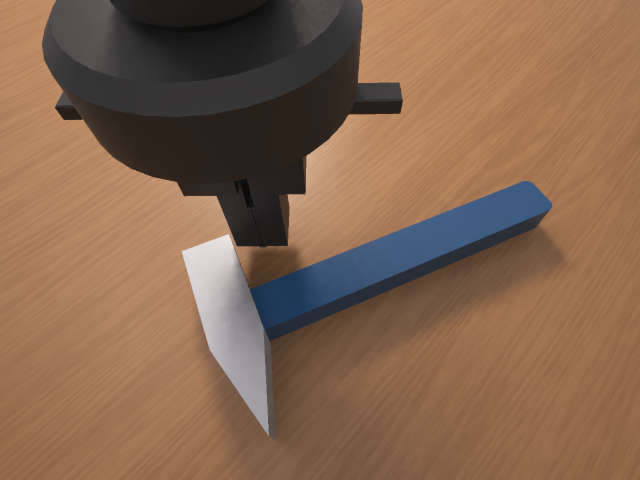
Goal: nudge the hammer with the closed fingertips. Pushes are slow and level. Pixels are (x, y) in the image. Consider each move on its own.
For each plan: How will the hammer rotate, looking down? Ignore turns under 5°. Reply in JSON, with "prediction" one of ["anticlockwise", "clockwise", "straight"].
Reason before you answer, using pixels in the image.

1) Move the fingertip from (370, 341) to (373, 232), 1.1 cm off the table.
Center of mass: (252, 310)
Looking along the push, its line passes 5.3 cm right of the center of mass.
Pushing on the right turns it counterclockwise.
Answer: {"prediction": "anticlockwise"}

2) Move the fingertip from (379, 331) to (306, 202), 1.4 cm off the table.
Center of mass: (252, 310)
Looking along the push, its line passes 4.5 cm right of the center of mass.
Pushing on the right turns it counterclockwise.
Answer: {"prediction": "anticlockwise"}

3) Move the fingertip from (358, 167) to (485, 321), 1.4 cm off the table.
Center of mass: (252, 310)
Looking along the push, its line passes 8.4 cm left of the center of mass.
Pushing on the left turns it clockwise.
Answer: {"prediction": "clockwise"}

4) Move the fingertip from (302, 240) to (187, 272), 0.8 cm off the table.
Center of mass: (252, 310)
Looking along the push, its line passes 2.9 cm right of the center of mass.
Pushing on the right turns it counterclockwise.
Answer: {"prediction": "anticlockwise"}

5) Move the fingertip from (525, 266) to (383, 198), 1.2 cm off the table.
Center of mass: (252, 310)
Looking along the push, its line passes 8.5 cm right of the center of mass.
Pushing on the right turns it counterclockwise.
Answer: {"prediction": "anticlockwise"}
